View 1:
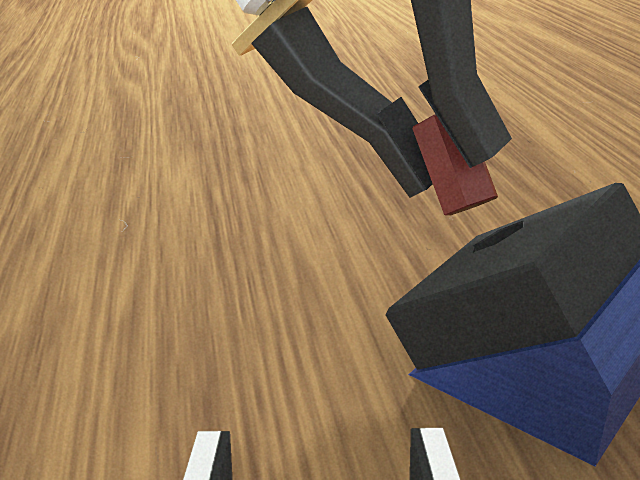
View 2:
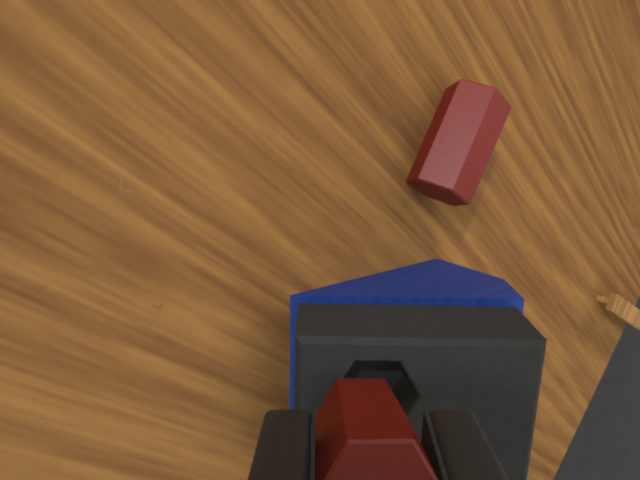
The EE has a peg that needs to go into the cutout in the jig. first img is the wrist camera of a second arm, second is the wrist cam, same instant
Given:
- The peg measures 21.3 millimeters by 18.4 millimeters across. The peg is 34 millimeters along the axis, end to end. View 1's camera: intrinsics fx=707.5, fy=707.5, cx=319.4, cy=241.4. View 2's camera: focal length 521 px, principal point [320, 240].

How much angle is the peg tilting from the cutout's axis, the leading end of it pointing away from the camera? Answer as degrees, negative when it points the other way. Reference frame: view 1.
-10

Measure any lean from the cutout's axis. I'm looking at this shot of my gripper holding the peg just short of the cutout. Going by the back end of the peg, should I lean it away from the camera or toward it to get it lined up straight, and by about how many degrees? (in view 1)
Toward the camera, 10°

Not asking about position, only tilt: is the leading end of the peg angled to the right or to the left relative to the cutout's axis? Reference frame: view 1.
left

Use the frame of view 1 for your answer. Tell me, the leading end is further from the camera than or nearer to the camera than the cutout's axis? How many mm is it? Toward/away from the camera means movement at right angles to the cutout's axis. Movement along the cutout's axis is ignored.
further, 5 mm

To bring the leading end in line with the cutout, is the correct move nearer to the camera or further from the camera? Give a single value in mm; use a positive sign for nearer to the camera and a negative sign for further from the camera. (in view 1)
5
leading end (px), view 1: [471, 206]
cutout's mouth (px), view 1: [497, 236]
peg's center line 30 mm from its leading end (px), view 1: [442, 127]
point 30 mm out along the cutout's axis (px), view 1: [454, 161]
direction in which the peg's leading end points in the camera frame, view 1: [0.33, 0.94, -0.08]
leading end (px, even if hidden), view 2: [360, 418]
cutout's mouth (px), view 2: [375, 395]
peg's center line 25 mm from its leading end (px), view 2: [374, 472]
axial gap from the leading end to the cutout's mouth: 13 mm
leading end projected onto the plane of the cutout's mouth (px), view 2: [356, 388]
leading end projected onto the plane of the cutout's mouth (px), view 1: [489, 238]
